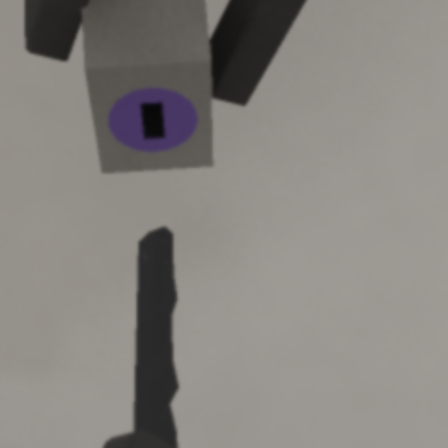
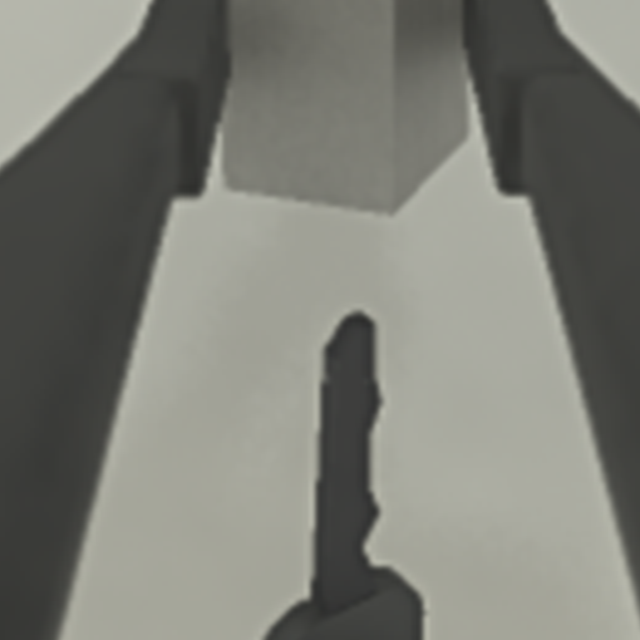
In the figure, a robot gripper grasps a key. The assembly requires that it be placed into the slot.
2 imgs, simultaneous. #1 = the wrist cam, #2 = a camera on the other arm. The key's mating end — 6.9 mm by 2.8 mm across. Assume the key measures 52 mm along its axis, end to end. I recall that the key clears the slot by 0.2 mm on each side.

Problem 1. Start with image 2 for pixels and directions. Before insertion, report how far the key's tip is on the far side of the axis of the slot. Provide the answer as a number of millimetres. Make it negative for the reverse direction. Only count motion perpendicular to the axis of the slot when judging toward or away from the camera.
2
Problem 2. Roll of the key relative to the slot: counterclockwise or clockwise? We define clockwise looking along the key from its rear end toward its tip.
counterclockwise
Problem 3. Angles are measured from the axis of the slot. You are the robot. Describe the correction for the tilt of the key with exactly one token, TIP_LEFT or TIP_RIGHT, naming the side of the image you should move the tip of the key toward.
TIP_LEFT
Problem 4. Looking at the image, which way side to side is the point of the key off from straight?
Right
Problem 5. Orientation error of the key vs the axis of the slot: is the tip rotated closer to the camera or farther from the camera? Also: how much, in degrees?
3.8 deg closer
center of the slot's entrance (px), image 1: (153, 120)
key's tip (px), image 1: (160, 232)
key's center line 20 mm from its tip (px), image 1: (158, 360)
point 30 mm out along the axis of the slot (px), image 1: (165, 301)
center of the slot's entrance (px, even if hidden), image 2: (351, 161)
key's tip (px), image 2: (360, 319)
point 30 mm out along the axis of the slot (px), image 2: (353, 441)
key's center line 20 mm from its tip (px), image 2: (350, 491)
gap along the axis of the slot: 18 mm
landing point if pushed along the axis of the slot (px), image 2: (358, 154)
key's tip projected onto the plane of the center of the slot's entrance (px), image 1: (153, 130)
